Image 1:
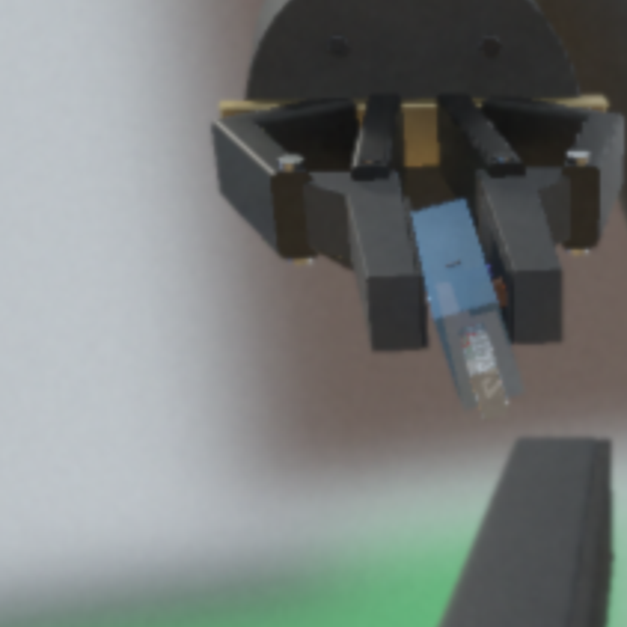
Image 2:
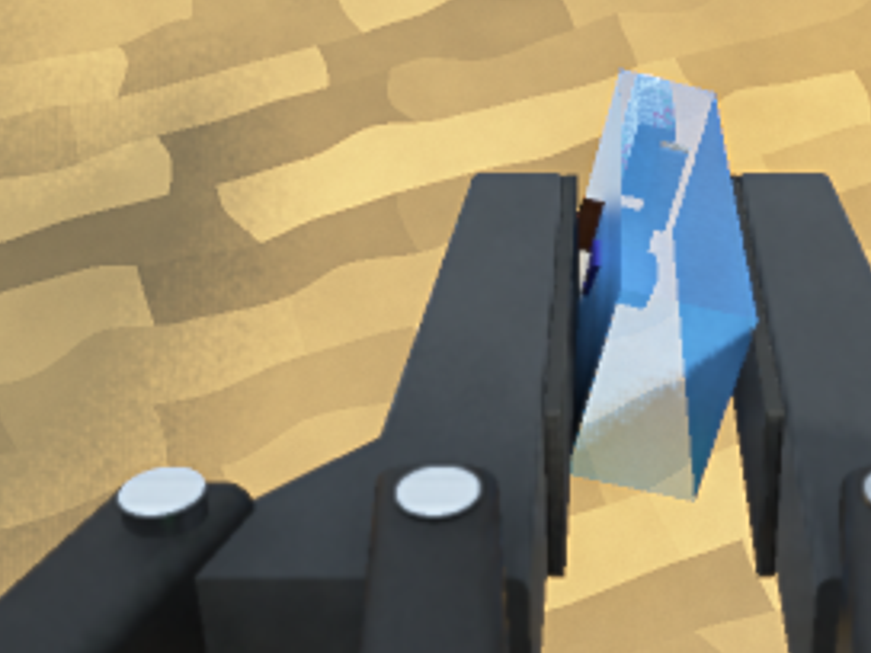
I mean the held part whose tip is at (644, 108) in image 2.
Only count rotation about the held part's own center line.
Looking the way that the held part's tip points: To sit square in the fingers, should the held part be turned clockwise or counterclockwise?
Counterclockwise
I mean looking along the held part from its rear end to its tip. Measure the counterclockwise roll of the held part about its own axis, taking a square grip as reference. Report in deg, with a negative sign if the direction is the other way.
-15
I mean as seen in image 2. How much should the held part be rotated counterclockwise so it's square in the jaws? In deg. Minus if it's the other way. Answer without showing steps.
+15
